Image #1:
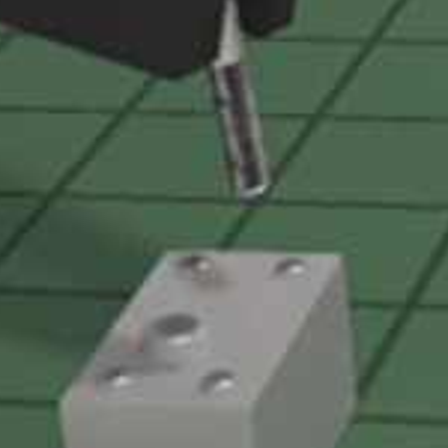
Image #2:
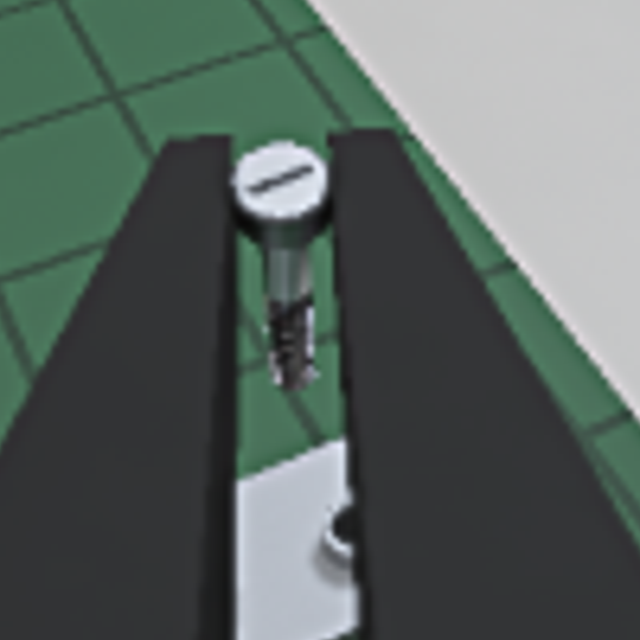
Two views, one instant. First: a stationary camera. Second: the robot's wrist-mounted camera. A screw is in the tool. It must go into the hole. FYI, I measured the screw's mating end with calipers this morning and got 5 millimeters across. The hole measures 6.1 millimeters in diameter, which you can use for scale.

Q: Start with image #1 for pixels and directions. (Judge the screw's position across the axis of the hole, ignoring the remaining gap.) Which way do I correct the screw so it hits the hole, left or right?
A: left

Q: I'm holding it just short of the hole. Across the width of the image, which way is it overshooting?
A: To the right.

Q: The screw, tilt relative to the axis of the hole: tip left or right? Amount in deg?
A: right, 4°

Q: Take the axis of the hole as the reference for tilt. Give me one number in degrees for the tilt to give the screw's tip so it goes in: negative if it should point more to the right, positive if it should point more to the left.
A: +4°
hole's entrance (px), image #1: (175, 324)
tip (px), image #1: (249, 188)
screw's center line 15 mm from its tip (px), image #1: (228, 74)
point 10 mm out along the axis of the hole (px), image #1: (166, 252)
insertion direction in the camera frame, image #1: [0.06, 0.94, 0.33]
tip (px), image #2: (293, 372)
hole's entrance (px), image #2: (356, 526)
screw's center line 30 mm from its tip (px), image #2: (282, 202)
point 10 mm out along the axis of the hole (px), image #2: (356, 478)
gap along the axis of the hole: 18 mm
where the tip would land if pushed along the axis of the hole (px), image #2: (298, 464)
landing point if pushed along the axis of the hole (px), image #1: (263, 320)

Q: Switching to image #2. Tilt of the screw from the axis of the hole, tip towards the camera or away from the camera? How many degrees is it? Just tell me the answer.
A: away, 6°

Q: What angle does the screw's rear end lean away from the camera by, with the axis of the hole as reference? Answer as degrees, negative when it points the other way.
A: -6
